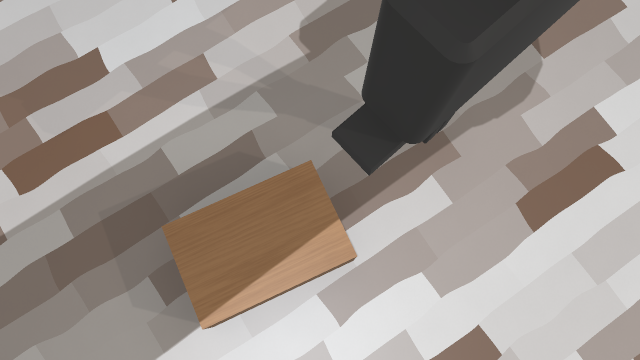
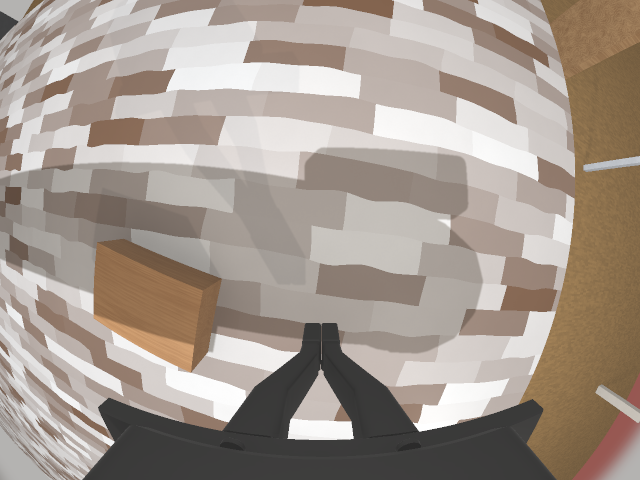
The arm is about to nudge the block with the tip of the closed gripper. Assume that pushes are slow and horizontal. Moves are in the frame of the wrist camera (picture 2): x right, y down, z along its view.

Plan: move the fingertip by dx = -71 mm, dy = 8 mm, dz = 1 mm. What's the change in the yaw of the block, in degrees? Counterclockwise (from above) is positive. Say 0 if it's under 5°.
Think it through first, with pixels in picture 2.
The push goes from (321, 337) to (181, 340).
In picture 2, it goes mostly left.
The center of mass is at (150, 301). Projected to the push's height, it's at (142, 305).
The push's line passes below the center of mass.
Pushing left, below the center of mass, turns it clockwise.
Answer: -9
